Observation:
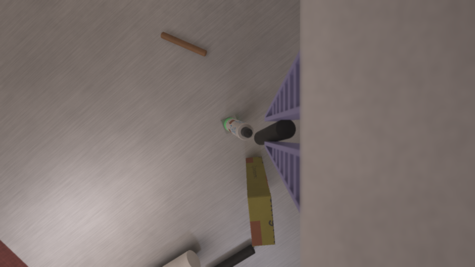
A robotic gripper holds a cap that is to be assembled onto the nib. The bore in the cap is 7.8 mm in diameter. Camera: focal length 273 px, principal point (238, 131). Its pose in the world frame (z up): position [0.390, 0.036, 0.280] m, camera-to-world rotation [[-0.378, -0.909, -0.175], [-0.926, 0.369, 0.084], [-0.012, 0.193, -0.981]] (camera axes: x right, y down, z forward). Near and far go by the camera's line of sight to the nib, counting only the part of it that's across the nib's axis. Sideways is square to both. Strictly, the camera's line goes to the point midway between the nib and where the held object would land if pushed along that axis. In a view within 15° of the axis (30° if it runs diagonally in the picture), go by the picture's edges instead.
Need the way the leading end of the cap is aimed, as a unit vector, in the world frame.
[-0.22, 0.24, -0.95]
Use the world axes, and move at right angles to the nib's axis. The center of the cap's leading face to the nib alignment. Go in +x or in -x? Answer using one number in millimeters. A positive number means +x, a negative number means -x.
5.5
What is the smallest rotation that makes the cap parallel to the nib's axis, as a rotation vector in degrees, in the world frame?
[-1, -12, -3]
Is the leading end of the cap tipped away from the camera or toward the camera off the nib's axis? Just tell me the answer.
Away
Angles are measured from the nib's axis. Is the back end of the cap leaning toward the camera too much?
Yes
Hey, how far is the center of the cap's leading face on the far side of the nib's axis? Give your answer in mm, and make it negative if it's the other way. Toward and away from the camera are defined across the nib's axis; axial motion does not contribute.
8.0
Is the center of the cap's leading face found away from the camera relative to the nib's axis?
Yes
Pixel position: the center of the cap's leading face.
(261, 138)
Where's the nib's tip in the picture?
(249, 134)
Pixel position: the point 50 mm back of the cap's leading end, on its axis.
(281, 130)
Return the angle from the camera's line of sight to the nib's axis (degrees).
15°
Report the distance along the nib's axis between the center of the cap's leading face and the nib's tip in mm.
Hard to tell from nearly end-on: about 0 to 12 mm. A look from the side would settle it.
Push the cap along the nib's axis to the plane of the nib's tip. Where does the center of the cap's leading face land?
(260, 137)
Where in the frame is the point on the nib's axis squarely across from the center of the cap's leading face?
(250, 134)
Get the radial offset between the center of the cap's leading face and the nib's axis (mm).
8.1 mm
